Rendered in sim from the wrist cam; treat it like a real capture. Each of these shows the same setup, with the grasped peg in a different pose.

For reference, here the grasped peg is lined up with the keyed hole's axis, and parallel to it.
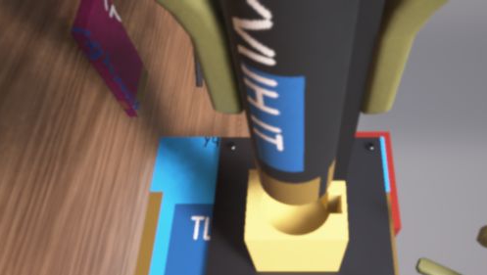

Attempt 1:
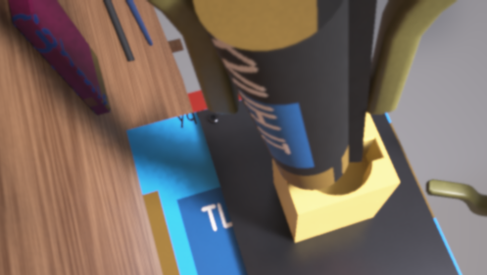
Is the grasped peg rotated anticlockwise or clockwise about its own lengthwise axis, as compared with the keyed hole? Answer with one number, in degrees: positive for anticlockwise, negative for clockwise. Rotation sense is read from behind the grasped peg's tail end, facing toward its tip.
-19

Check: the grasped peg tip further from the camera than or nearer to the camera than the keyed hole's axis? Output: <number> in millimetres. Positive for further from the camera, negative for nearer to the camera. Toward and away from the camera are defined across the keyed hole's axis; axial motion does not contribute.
-3.5

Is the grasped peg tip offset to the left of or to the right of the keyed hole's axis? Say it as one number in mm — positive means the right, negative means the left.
-6.7

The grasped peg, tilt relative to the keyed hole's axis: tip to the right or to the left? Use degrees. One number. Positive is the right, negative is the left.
9

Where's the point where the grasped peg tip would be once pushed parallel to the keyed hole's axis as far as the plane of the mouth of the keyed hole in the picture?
(310,165)

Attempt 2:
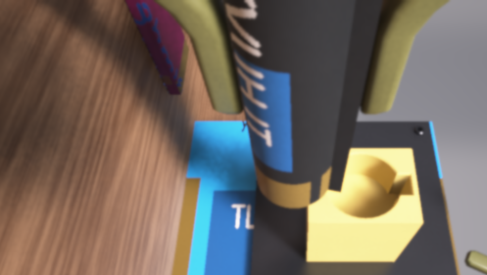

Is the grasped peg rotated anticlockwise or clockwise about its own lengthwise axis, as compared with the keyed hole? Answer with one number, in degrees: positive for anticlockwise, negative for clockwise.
-13

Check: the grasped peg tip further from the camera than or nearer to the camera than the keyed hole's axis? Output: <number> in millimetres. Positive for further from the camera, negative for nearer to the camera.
-4.5

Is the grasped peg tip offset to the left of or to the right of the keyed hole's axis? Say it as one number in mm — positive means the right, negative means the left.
-19.8

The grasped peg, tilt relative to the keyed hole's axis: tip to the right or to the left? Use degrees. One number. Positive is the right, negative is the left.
0

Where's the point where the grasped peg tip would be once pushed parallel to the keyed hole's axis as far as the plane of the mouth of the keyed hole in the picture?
(294,188)

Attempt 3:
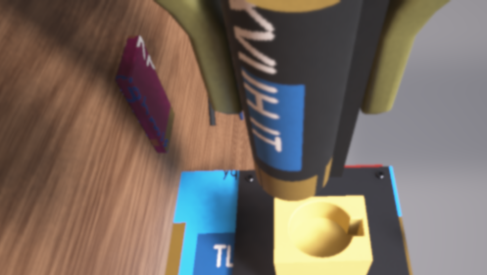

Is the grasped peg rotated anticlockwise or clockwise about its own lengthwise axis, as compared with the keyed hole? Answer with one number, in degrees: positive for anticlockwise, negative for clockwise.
-2

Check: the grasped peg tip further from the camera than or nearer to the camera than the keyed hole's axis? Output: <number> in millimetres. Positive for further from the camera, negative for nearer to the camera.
3.1

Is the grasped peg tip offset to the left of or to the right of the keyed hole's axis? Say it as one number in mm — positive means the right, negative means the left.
-9.4

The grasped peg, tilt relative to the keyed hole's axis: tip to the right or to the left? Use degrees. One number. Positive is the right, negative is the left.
-2

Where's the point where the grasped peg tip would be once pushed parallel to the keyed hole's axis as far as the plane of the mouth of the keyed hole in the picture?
(294,219)

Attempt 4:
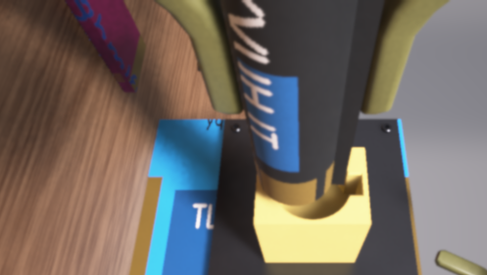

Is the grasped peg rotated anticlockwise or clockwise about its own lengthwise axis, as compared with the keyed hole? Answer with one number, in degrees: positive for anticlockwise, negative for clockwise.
-5

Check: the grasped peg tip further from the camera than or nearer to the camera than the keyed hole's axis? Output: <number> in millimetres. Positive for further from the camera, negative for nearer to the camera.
0.7

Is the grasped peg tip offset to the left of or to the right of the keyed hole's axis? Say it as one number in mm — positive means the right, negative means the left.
-4.7

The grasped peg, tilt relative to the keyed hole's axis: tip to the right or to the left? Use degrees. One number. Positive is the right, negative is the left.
0

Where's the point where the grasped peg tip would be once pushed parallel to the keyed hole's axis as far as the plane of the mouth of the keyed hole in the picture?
(295,181)

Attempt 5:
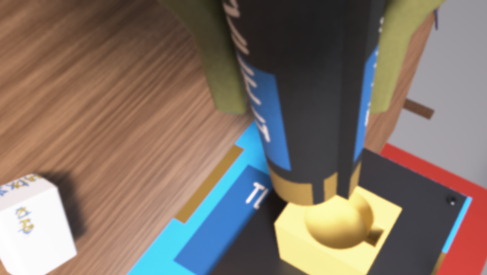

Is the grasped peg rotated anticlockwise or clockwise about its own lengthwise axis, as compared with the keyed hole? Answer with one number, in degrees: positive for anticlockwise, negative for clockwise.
2

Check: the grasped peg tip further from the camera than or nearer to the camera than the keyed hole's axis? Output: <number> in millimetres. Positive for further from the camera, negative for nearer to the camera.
3.1

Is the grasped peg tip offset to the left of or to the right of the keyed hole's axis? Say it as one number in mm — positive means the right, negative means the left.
-10.6

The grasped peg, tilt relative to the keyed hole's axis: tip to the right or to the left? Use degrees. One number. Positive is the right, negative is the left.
4

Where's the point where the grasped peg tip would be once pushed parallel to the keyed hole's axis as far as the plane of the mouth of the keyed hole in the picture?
(307,203)

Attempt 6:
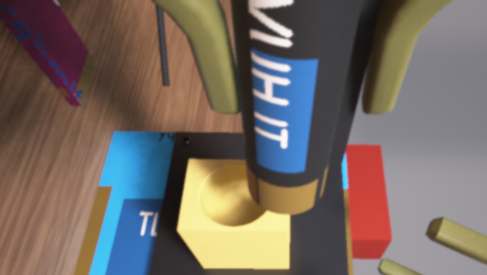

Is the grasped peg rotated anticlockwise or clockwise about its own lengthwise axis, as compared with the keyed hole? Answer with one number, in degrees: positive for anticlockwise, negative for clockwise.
9

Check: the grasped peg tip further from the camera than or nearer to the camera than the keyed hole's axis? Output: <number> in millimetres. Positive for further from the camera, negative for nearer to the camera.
-7.1

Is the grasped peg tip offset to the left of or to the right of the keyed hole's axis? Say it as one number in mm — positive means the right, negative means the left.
14.8

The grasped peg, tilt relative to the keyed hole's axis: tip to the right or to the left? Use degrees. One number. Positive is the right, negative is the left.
-4

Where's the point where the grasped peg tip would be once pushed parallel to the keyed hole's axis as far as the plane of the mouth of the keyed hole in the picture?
(286,205)

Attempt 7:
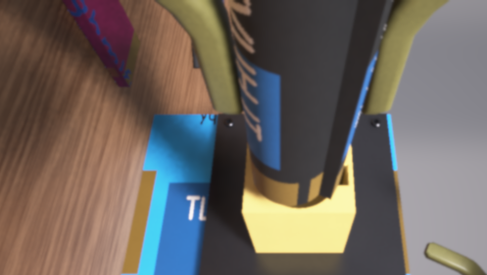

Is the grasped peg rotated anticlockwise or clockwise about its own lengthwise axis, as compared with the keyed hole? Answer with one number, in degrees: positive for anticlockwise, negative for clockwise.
-25

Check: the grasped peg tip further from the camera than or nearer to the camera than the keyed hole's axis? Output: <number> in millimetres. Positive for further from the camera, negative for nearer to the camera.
-3.6

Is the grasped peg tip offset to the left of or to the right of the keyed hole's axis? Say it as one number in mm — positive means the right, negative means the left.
-2.7

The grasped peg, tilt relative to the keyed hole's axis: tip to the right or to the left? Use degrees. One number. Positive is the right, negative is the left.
-3

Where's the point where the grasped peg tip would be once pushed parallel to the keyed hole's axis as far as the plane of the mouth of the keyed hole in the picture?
(290,185)
